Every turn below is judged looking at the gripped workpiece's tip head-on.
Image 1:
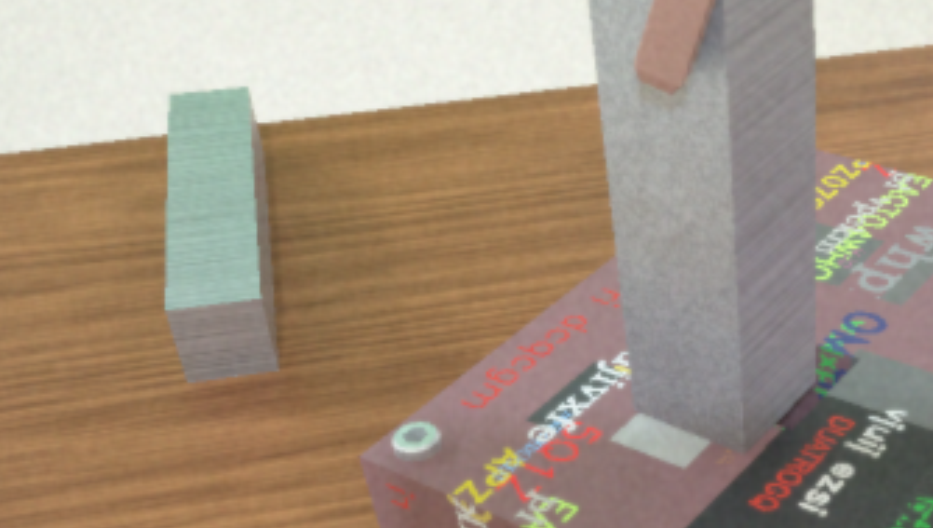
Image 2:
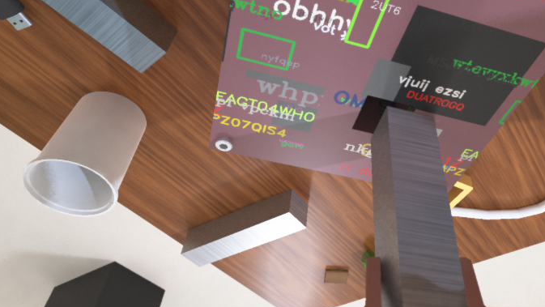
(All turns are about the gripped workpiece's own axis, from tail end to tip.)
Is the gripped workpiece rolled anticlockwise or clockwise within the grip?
anticlockwise

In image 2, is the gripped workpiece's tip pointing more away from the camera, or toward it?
away
